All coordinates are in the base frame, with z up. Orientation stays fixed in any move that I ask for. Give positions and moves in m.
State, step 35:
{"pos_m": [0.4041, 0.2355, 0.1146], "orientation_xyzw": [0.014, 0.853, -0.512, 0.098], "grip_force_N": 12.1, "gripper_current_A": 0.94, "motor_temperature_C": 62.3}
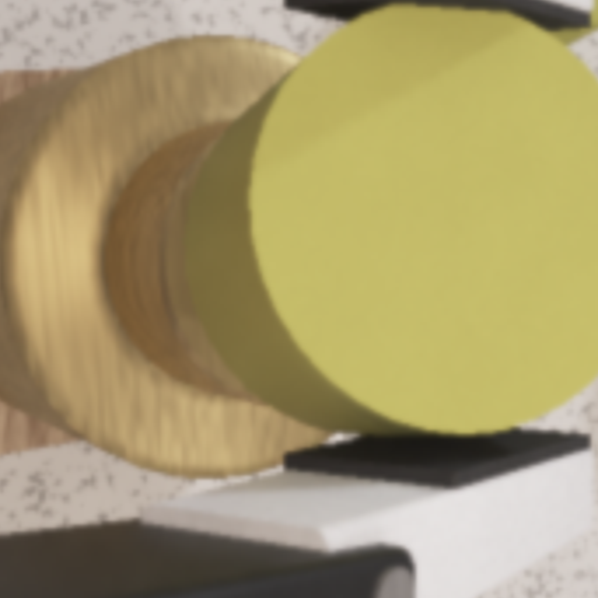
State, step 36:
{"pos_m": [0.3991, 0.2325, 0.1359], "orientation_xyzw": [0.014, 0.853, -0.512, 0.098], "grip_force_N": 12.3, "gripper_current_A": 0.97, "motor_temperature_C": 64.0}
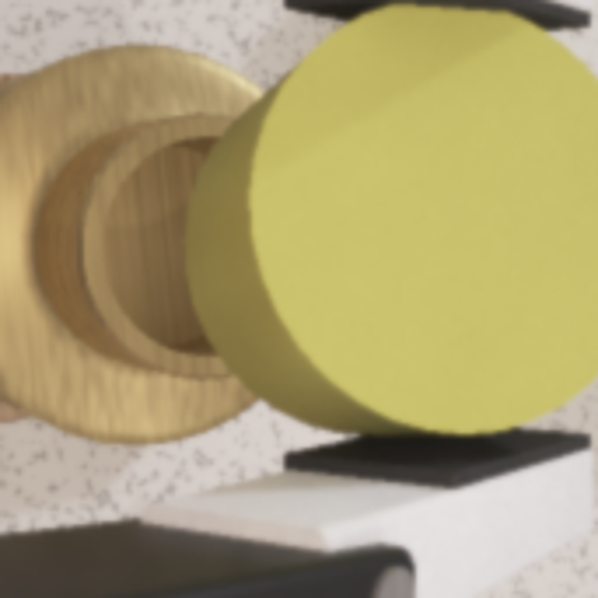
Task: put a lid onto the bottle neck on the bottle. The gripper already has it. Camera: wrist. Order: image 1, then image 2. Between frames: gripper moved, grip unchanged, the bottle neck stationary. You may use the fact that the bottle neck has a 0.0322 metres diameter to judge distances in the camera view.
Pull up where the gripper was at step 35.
[0.4041, 0.2355, 0.1146]

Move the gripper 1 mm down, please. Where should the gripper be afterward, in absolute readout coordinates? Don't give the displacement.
[0.3991, 0.2325, 0.1349]
